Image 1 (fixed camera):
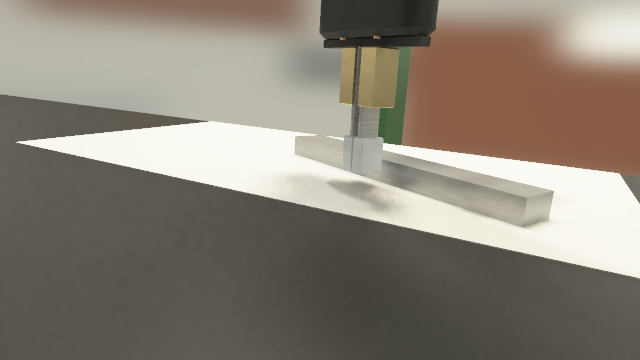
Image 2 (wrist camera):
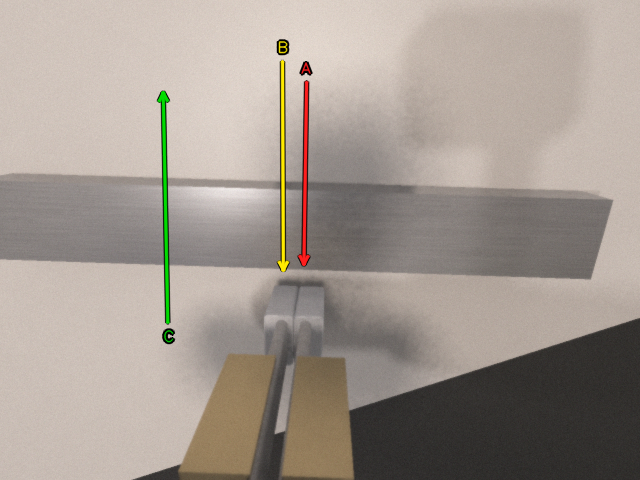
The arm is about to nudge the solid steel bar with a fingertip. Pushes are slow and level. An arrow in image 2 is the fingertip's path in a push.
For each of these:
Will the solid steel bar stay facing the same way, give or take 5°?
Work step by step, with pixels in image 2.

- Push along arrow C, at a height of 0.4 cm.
Center of mass: (292, 224)
Path: (167, 322) to (163, 92)
Looking along the push, its line passes 5.4 cm left of the center of mass.
Pushing on the left turns it clockwise.
Answer: No
